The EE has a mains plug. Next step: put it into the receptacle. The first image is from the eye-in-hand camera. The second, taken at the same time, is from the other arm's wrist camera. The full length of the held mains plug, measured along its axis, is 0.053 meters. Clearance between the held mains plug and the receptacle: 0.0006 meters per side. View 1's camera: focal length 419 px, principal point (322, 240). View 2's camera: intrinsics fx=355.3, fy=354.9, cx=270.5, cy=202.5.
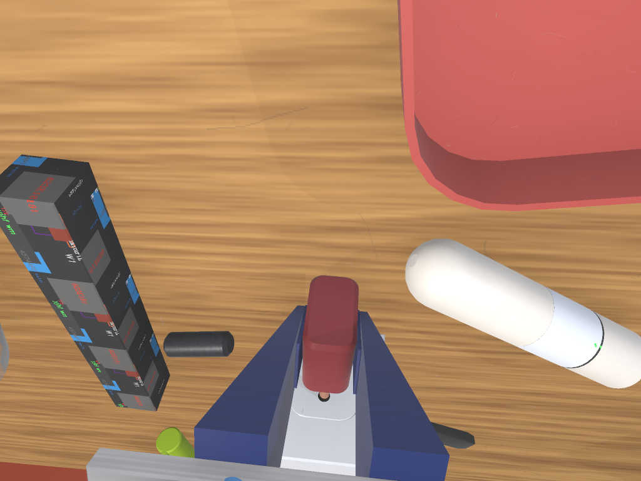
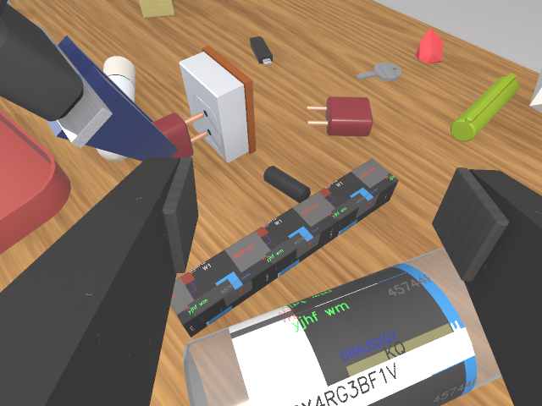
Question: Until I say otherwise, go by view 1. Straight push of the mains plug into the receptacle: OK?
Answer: Yes. It's lined up and straight, so guide it straight in.

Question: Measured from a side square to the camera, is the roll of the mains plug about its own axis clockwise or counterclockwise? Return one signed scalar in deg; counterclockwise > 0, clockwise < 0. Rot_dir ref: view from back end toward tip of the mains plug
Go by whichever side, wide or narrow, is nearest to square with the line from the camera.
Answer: 0
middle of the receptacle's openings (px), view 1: (325, 376)
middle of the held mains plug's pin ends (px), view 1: (326, 375)
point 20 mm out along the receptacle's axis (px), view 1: (327, 355)
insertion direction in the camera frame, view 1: [-0.04, 0.70, 0.71]
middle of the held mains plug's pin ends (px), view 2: (204, 123)
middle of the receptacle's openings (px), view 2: (207, 123)
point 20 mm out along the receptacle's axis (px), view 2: (185, 134)
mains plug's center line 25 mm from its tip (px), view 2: (176, 138)
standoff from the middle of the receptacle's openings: 2.3 mm
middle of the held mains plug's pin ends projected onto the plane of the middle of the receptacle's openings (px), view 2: (207, 122)
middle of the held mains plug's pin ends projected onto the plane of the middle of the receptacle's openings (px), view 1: (325, 377)
